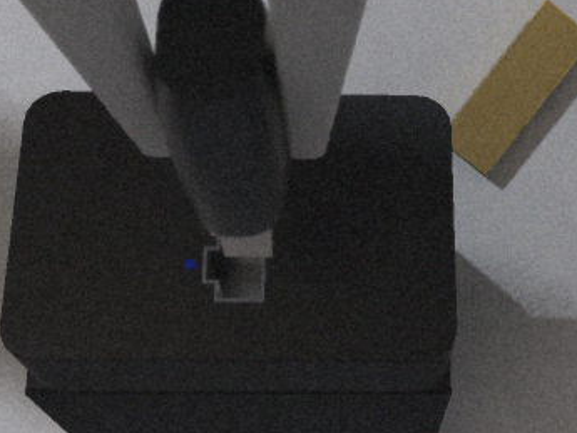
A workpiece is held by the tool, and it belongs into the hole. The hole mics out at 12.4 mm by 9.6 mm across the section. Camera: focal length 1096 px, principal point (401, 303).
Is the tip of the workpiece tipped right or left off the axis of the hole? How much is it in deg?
0 degrees
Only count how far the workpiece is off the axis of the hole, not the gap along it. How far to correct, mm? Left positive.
3 mm
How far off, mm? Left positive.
-3 mm
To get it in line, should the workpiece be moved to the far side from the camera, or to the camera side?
To the far side from the camera, 7 mm.
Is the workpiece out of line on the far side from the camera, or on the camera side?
On the camera side, 7 mm.
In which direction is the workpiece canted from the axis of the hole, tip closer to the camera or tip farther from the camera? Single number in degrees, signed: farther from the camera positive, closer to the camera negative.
0
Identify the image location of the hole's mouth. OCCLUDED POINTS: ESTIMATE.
(240, 265)
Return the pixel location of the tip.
(249, 220)
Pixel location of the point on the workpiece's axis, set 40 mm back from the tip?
(218, 74)
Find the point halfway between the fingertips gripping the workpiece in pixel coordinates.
(235, 145)
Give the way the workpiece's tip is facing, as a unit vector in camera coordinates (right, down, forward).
[-0.04, 0.33, 0.94]
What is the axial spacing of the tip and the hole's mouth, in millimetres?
33 mm
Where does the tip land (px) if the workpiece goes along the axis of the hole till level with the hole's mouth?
(266, 297)
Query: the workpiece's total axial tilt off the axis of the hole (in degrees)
0 degrees
